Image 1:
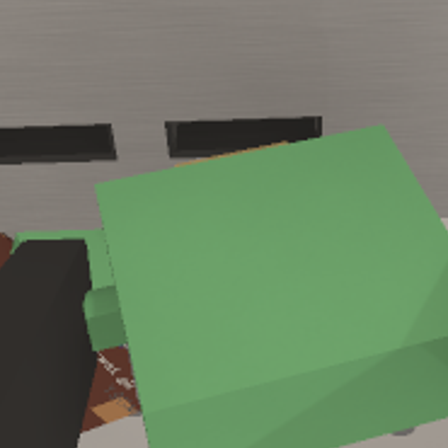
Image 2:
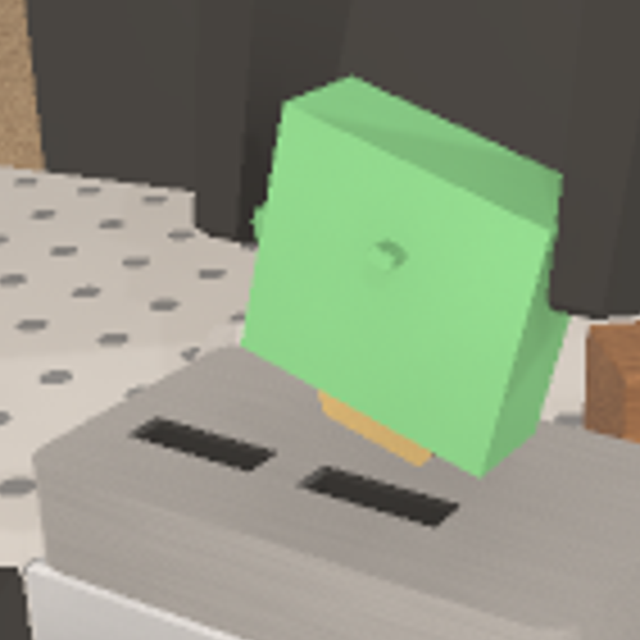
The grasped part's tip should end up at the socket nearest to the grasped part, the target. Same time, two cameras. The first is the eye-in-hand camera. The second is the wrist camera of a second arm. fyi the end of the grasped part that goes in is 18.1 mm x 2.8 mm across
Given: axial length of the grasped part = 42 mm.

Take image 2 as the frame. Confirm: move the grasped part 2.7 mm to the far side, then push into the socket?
Not yet. That move goes the wrong way. Swing the grasped part's rear end 13° left and 8° to the far side, pivoting on its tip. Shift the grasped part 2.7 mm to the near side. Then push it straight in.

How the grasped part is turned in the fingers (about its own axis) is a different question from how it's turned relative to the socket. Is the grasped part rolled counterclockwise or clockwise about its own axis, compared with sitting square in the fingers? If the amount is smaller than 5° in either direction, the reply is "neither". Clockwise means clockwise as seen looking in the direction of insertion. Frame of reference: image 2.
neither
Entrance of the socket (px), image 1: [244, 137]
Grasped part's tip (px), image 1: [231, 159]
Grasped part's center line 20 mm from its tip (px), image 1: [271, 261]
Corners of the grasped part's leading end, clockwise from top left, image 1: [175, 164], [286, 141], [286, 154], [177, 177]
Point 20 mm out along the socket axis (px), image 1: [242, 236]
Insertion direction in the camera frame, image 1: [-0.02, -0.63, 0.78]
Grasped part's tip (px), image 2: [375, 436]
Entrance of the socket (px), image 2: [377, 495]
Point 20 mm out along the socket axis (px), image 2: [373, 357]
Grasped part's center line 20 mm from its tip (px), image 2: [406, 308]
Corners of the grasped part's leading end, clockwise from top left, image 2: [323, 413], [333, 407], [428, 459], [418, 467]
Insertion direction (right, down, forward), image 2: [0.01, 0.90, 0.43]
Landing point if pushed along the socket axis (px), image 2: [377, 485]
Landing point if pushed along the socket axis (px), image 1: [233, 125]

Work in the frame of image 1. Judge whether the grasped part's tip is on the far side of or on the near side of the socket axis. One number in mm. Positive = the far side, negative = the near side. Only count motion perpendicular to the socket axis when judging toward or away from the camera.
-2.1

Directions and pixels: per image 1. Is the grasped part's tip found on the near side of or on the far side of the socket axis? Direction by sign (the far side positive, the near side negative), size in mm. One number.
-2.1

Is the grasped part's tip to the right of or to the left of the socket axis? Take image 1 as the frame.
Left
